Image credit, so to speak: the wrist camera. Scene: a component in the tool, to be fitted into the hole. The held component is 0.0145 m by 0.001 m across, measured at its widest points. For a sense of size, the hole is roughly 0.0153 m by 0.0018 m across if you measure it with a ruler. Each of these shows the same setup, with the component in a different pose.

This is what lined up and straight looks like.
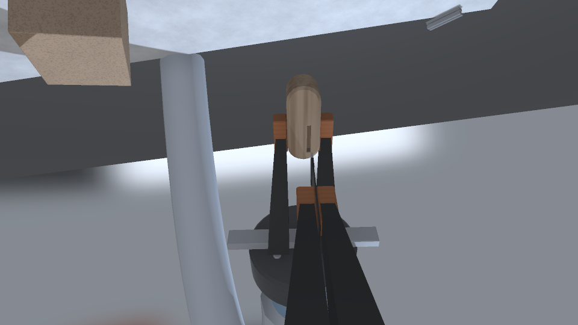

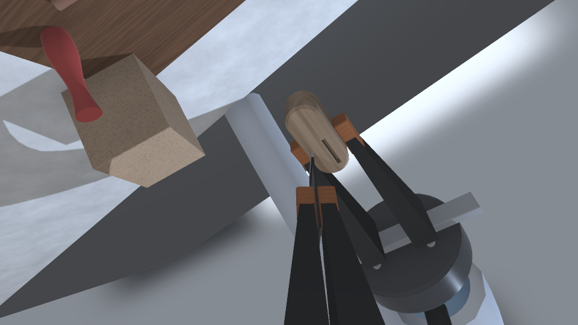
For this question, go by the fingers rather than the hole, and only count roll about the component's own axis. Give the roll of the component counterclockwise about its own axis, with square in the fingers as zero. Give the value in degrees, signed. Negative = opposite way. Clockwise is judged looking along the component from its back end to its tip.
-2.9

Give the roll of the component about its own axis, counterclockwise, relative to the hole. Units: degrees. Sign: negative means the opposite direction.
-35.5

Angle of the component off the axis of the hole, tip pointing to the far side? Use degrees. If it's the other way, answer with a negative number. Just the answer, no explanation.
-0.6
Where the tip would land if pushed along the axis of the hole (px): [309, 155]

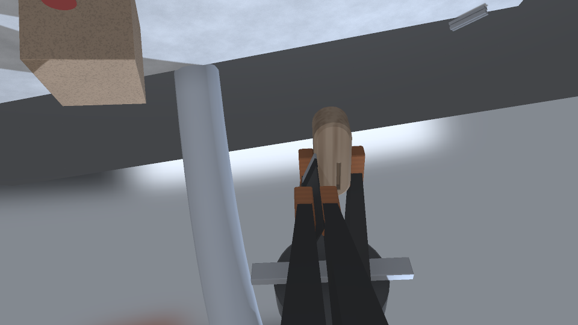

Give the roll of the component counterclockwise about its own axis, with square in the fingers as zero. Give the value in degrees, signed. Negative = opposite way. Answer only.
-21.1

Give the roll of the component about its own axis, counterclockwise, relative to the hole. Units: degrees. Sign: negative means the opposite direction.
-23.7

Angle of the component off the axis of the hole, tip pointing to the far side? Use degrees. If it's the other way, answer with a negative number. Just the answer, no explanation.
0.4
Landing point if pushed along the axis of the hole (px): [308, 165]
